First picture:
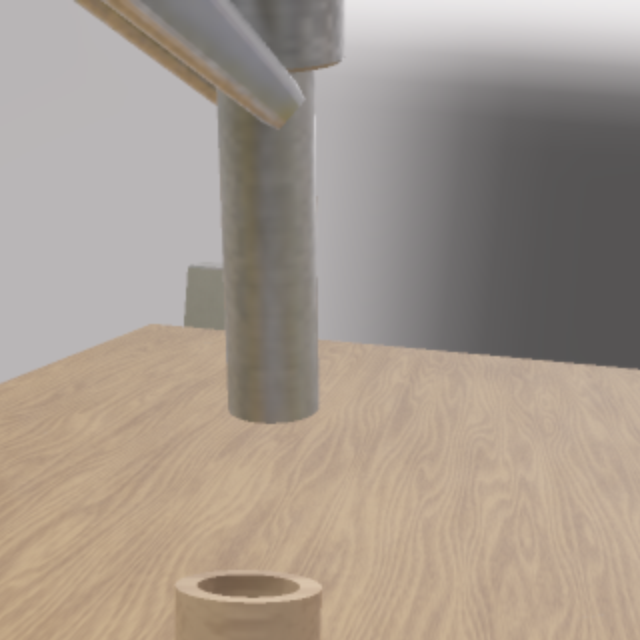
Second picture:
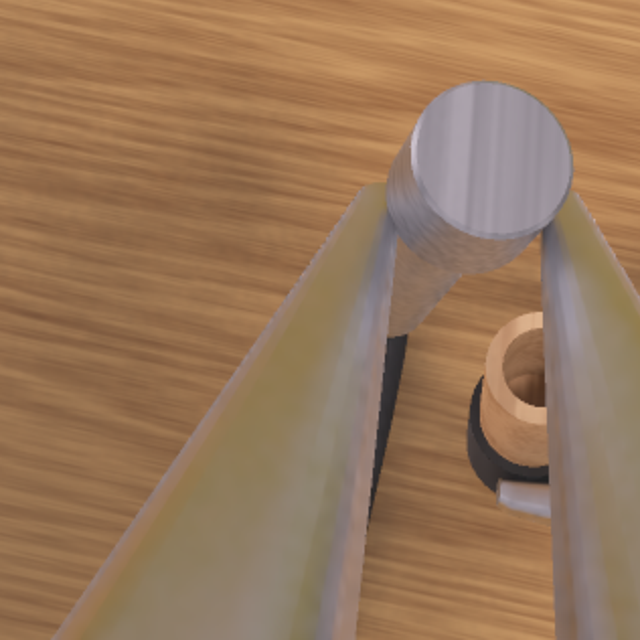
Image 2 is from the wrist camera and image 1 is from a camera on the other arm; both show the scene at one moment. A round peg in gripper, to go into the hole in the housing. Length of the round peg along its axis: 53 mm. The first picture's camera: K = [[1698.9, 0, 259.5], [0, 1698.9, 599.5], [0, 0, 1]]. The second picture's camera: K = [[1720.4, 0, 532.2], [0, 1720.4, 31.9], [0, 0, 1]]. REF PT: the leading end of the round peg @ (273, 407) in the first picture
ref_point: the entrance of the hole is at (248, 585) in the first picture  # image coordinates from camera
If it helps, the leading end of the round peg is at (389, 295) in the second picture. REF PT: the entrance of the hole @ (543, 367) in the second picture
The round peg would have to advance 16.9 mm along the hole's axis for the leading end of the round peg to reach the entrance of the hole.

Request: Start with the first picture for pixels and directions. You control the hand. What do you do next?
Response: Swing the round peg's back end 3° to the right and 13° away from the viewer, pivoting on its tip. Shift the round peg 2.4 mm to the left and 21.4 mm toward the viewer. Then guide it straight in.
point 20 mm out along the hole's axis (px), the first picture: (252, 402)
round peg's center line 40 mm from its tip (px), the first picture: (265, 59)
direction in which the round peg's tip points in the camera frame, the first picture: [0.03, 0.90, 0.44]
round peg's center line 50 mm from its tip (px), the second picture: (486, 167)
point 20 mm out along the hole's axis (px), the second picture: (554, 319)
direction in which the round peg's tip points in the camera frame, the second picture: [-0.28, 0.40, 0.87]
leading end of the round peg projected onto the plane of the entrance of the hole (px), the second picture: (390, 337)
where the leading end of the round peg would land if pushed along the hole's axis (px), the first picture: (270, 547)
